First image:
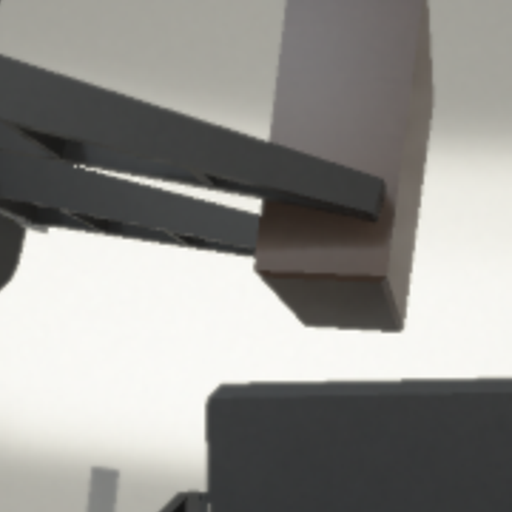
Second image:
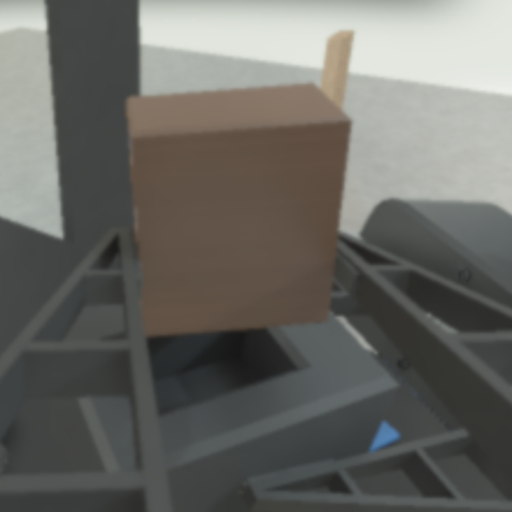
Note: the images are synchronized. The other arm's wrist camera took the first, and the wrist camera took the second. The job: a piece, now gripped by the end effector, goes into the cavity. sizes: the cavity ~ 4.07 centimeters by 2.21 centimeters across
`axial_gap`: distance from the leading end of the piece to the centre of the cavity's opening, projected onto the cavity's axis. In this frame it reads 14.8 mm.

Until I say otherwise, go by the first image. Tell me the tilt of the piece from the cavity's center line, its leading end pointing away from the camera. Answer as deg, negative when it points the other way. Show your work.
Leading end at (337, 308)
30 mm back along its center line: (358, 141)
If it were straight, that would be at (335, 136)
The difference has a component of 4.2 px further from the camera
At about 2.14 px/mm, that's 4.2 / 2.14 = 2.0 mm
Its back end leans asin(2.0 / 30) = 4° that way, so its leading end points nearer to the camera
=> -4
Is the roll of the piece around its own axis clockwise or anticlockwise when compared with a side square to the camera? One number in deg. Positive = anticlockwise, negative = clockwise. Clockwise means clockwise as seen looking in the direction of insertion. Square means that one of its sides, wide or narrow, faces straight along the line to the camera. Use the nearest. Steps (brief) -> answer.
Across its leading end, its midline runs from (285, 305) to (391, 311)
Square to the camera, that would run from (283, 303) to (391, 313)
So it's rolled about 10° clockwise
=> -10
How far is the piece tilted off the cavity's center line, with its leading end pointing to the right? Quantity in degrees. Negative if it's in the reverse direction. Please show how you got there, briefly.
Leading end at (337, 308)
30 mm back along its center line: (358, 141)
If it were straight, that would be at (335, 136)
The difference has a component of 22.9 px to the right
At about 5.7 px/mm, that's 22.9 / 5.7 = 4.0 mm
Its back end leans asin(4.0 / 30) = 8° that way, so its leading end points to the left
=> -8
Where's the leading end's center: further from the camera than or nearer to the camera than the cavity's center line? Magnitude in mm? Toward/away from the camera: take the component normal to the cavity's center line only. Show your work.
The first image: leading end at (337, 308), cavity at (331, 392)
The second image: leading end at (227, 302), cavity at (203, 352)
Let g be the gap along the axis, d the offset away from the first image's camera, and s the offset to the right in the first image
s ≈ 1.2 mm
In the first image it looks 15.0 mm out along the axis: 1.0 g - 0.04 d = 15.0
In the second image it looks 3.8 mm across the axis (right is positive): -0.92 d - 0.4 s = 3.8
Solving: g = 14.8 mm, d = -4.7 mm
=> nearer, 4.7 mm
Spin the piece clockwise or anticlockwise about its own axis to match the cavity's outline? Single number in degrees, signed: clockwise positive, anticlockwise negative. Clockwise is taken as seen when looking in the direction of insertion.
-19
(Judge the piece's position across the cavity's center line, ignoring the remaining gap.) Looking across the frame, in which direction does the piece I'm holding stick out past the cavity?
To the right.
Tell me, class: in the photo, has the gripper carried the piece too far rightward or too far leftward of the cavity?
It has carried it too far rightward.
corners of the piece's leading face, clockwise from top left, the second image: (142, 284), (296, 272), (322, 322), (148, 336)
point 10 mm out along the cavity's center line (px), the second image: (207, 323)
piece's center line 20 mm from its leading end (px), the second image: (228, 228)
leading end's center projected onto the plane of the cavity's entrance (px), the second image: (219, 346)
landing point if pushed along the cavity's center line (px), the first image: (337, 391)
